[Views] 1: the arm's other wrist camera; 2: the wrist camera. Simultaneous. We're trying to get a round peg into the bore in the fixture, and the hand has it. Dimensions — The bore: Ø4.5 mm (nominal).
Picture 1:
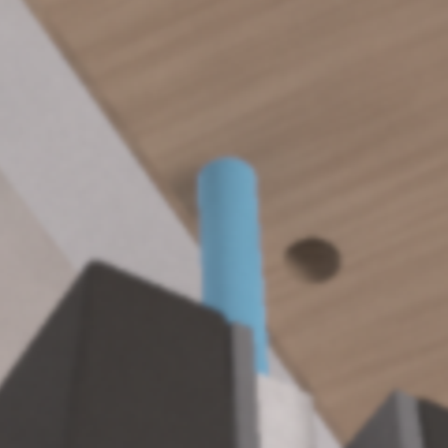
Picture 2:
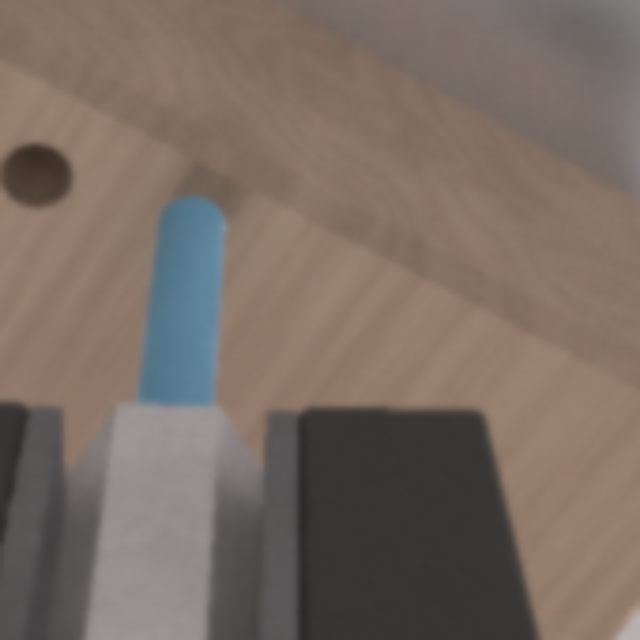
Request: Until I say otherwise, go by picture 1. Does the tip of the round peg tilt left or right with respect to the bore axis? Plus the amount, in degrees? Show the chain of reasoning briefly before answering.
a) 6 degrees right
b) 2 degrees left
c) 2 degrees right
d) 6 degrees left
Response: Tip at [226, 180]
10 mm back along its center line: [231, 270]
If it were straight, that would be at [226, 268]
The difference has a component of 4.9 px right
At about 14.68 px/mm, that's 4.9 / 14.68 = 0.3 mm
Its back end leans asin(0.3 / 10) = 2° that way, so its tip points left
Answer: b

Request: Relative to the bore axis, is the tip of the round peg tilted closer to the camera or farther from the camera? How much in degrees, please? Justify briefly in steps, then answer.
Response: Tip at [226, 180]
10 mm back along its center line: [231, 270]
If it were straight, that would be at [226, 268]
The difference has a component of 2.2 px farther from the camera
At about 11.4 px/mm, that's 2.2 / 11.4 = 0.2 mm
Its back end leans asin(0.2 / 10) = 1° that way, so its tip points closer to the camera
Answer: 1 degree closer

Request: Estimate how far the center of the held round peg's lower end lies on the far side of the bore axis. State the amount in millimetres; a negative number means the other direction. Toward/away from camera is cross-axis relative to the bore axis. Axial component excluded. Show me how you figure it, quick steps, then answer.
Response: Picture 1: tip at [226, 180], bore at [312, 261]
Picture 2: tip at [191, 225], bore at [36, 176]
Let g be the gap along the axis, d the offset away from picture 1's camera, and s the offset to the right in picture 1
s ≈ -6.1 mm
In picture 1 it looks -6.1 mm out along the axis: 0.63 g + 0.78 d + 0.02 s = -6.1
In picture 2 it looks 1.7 mm out along the axis: 0.5 g - 0.65 d + 0.58 s = 1.7
Solving: g = 0.3 mm, d = -7.9 mm
Answer: -7.9
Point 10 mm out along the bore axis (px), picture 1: [316, 351]
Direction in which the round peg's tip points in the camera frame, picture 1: [-0.05, -0.58, 0.81]
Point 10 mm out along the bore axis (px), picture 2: [22, 263]
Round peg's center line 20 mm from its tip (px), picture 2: [173, 419]
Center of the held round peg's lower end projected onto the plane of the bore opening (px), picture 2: [191, 223]
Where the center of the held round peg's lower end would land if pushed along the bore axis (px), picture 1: [226, 178]
